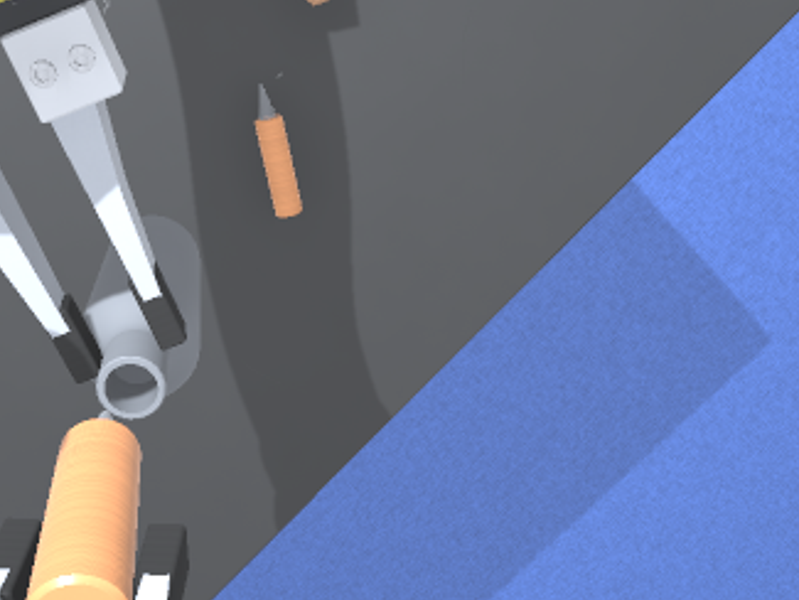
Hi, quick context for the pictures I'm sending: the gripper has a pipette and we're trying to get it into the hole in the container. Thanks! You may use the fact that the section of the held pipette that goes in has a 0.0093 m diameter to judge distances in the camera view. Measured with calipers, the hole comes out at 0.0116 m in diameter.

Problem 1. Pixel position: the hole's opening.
(131, 388)

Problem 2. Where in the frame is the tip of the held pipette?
(106, 414)

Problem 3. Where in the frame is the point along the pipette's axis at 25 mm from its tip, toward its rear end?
(98, 468)

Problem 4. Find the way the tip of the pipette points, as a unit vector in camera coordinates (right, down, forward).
[-0.16, -0.42, 0.89]

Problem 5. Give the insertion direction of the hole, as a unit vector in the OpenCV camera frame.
[-0.13, -0.38, 0.91]

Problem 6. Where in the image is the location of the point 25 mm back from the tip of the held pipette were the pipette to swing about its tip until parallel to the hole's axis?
(94, 463)

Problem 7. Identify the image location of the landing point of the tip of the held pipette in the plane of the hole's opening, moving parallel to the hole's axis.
(107, 409)

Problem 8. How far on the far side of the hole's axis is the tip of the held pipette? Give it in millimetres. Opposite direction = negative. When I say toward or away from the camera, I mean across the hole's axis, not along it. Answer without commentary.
5.8

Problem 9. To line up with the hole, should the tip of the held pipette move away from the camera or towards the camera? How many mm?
5.8 mm towards

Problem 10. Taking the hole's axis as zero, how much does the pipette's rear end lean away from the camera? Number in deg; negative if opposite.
2

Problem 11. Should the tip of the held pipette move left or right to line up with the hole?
Right

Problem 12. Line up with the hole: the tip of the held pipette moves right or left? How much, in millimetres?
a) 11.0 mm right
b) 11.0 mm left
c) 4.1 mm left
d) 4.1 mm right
d

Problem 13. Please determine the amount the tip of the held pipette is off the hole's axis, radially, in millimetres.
7.1
